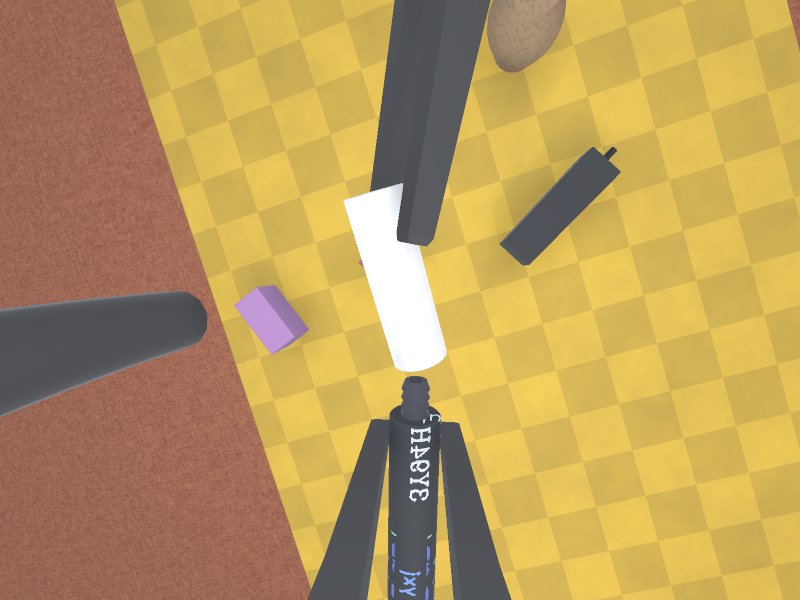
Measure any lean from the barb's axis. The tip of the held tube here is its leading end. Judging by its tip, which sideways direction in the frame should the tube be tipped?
Left

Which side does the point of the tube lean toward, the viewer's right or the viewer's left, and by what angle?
The viewer's right, 15.9°

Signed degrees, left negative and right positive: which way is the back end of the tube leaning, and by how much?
-15.9°

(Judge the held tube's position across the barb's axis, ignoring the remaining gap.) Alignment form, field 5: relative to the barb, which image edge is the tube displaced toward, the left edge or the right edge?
Right edge

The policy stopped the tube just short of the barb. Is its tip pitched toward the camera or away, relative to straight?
Its tip is pitched away from the camera.

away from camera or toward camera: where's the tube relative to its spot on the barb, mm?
toward camera, 18.3 mm

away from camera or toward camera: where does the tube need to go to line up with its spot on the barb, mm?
away from camera, 18.3 mm

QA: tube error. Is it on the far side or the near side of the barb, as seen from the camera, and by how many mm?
Near side, 18.3 mm
